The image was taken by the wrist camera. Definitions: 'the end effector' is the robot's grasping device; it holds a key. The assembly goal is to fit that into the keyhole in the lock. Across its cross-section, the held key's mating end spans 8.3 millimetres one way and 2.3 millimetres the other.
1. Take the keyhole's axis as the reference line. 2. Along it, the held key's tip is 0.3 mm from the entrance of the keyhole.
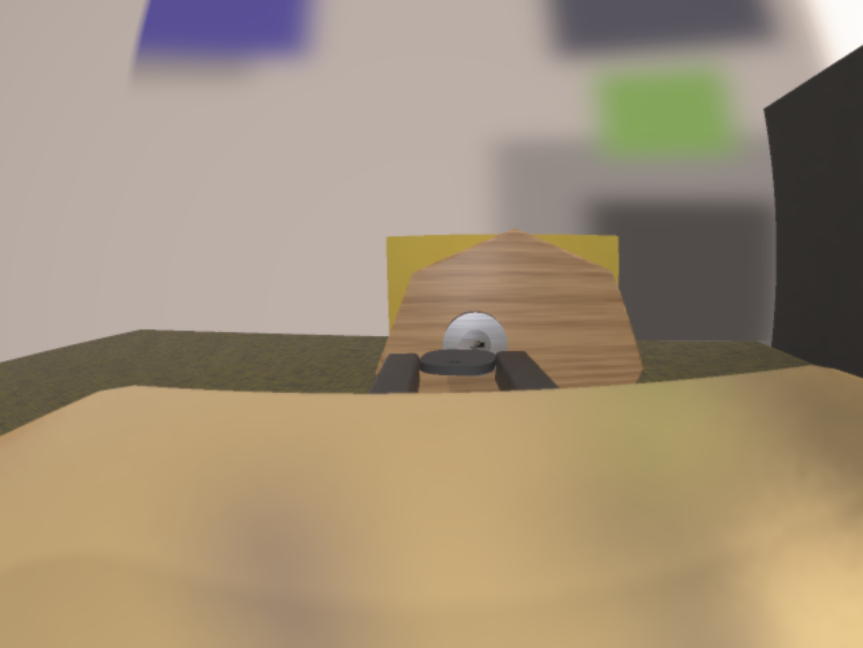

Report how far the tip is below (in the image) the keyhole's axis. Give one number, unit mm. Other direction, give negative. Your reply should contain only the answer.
-1.9

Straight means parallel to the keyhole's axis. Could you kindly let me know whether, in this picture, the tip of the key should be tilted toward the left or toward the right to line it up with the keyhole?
The tip should be tilted toward the left.

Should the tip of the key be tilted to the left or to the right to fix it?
The tip should be tilted to the left.

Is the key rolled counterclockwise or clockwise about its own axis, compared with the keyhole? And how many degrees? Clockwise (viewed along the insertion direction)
0 degrees

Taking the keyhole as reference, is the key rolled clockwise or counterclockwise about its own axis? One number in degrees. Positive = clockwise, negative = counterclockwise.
0

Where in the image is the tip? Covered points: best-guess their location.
x=471, y=341

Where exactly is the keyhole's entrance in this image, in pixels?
x=475, y=345

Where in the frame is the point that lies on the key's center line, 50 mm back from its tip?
x=453, y=368

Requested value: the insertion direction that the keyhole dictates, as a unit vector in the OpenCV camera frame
[0.08, -0.15, 0.99]

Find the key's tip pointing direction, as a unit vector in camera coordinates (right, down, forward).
[0.22, -0.14, 0.97]

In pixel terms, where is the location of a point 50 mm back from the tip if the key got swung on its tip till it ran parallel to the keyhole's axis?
x=474, y=369

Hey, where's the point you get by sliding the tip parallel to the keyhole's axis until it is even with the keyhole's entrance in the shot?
x=471, y=341

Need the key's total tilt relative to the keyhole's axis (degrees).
8 degrees
